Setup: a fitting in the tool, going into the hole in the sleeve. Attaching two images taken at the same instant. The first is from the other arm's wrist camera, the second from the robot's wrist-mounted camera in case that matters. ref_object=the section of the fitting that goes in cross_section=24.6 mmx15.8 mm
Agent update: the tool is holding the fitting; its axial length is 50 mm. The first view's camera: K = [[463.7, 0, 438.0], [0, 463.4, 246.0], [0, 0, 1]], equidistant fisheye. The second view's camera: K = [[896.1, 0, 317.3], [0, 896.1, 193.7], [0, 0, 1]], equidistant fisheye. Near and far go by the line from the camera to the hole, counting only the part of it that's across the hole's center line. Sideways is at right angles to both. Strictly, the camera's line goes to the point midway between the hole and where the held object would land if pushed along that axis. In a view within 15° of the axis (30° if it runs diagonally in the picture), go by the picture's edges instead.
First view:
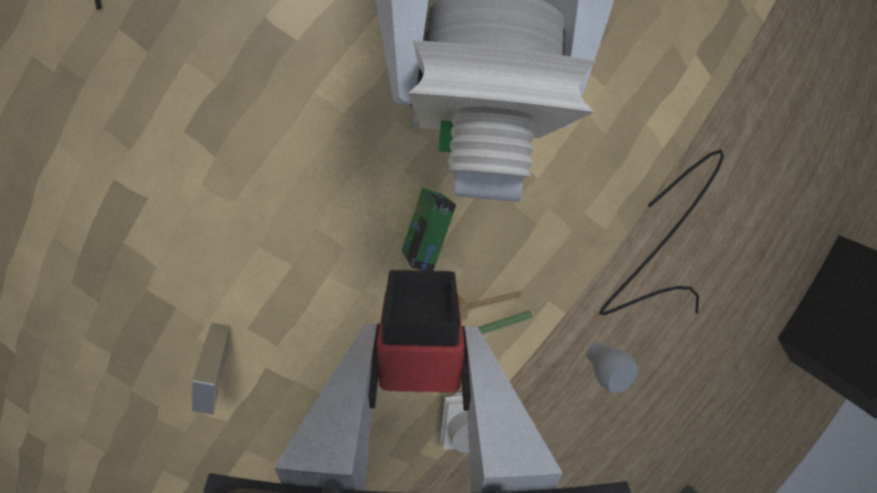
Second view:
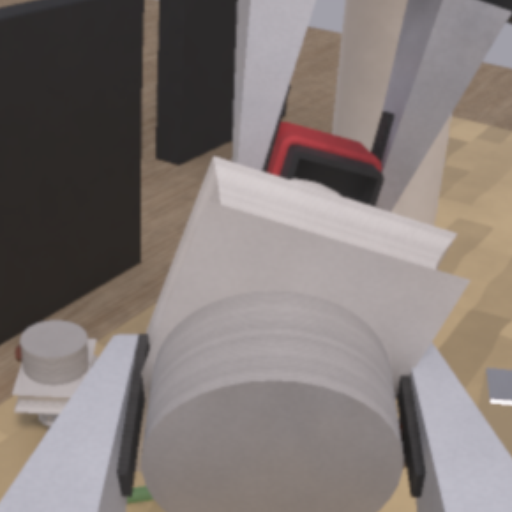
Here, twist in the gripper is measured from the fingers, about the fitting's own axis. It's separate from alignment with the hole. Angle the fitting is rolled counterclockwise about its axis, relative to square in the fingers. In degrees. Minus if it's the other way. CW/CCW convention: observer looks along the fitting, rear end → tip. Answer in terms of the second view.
-20
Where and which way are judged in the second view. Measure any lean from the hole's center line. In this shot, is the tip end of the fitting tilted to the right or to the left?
It's tilted to the right.
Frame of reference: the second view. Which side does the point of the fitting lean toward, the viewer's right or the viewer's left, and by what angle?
The viewer's right, 14°
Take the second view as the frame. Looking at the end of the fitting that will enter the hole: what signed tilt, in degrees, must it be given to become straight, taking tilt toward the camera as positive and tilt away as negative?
-12°
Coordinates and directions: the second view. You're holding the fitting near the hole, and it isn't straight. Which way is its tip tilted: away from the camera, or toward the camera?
toward
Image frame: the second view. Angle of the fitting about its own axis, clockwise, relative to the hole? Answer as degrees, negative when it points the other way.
3
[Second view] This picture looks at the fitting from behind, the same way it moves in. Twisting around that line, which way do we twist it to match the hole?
Counterclockwise.
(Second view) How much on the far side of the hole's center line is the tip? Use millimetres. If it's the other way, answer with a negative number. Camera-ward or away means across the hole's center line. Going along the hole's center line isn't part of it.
-10.7
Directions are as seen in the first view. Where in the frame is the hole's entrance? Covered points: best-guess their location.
(421, 294)
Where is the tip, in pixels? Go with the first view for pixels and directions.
(483, 197)
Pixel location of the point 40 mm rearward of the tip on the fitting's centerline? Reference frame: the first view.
(494, 50)
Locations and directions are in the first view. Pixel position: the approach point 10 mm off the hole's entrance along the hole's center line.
(422, 264)
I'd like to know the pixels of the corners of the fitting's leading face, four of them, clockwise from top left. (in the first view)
(453, 194), (505, 199), (518, 201), (456, 196)
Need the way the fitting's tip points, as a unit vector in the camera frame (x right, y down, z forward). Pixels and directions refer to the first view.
[-0.08, 0.99, 0.13]
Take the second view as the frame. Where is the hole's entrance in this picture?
(320, 226)
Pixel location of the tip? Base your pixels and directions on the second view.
(272, 257)
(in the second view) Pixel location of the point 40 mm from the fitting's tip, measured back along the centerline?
(272, 422)
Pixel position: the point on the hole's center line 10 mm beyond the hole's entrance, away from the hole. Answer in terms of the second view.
(329, 241)
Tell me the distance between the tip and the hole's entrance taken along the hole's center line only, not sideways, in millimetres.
30.3 mm
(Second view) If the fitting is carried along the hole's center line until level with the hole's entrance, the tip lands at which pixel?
(252, 207)
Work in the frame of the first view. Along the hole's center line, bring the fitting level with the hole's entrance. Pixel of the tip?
(475, 296)
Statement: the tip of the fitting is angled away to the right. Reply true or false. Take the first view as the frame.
false
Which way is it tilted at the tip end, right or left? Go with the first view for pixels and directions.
left
